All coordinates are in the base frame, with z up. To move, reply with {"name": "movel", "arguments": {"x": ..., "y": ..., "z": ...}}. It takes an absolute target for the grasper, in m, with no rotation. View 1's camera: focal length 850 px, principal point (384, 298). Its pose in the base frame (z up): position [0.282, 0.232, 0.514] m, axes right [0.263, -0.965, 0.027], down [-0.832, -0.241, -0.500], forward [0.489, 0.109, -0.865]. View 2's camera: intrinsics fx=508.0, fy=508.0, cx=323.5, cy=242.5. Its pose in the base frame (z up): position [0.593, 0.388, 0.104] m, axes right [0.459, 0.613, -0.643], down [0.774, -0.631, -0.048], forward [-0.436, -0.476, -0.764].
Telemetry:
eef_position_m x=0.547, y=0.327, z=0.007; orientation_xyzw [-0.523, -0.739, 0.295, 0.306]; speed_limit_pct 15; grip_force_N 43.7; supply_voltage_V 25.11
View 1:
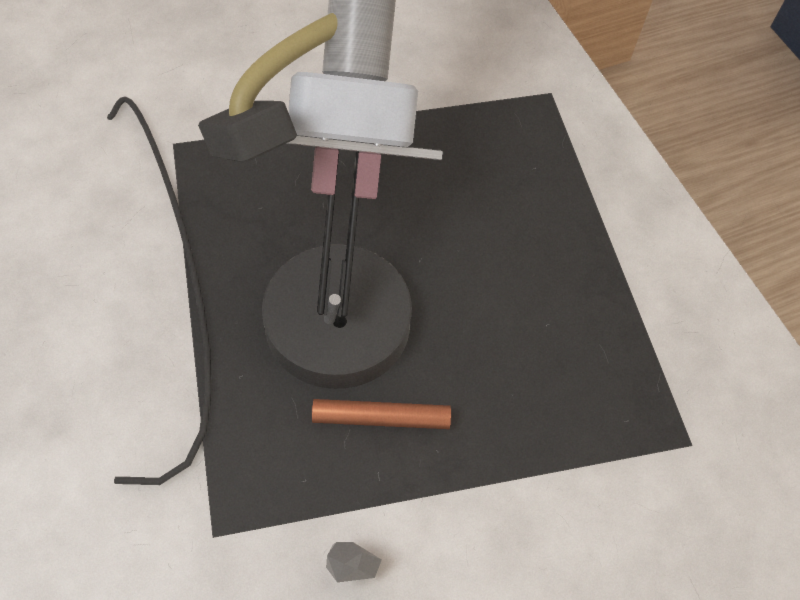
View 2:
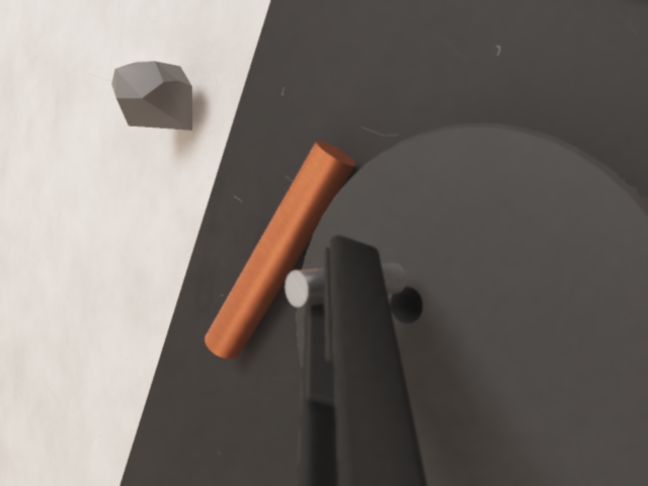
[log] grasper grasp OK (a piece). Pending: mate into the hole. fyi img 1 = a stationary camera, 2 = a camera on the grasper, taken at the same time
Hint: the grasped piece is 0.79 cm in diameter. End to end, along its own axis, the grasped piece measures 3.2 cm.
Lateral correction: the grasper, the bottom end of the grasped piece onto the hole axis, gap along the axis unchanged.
{"name": "movel", "arguments": {"x": 0.552, "y": 0.321, "z": 0.007}}
